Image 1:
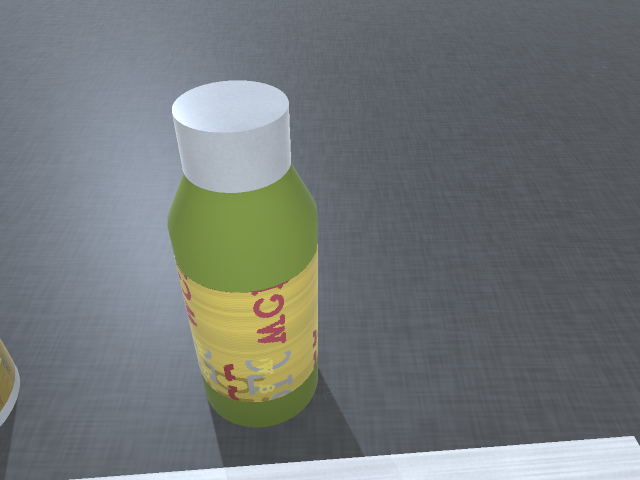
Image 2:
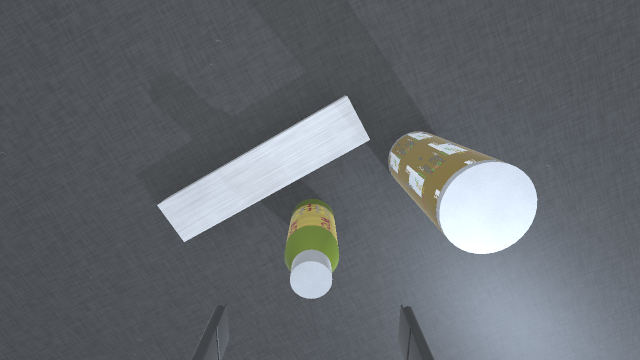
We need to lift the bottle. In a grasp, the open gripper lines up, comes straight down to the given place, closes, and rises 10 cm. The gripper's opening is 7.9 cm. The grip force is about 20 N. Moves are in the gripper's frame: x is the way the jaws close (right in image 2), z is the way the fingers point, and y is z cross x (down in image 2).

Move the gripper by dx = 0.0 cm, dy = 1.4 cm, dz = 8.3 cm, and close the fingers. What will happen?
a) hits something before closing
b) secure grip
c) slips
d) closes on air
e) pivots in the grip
b

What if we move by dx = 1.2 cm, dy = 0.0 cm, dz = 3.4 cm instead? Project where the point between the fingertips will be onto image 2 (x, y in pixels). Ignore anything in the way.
(335, 281)

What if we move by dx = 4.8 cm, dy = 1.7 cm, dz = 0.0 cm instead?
(413, 352)

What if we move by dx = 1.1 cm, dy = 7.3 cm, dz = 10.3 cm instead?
(327, 313)
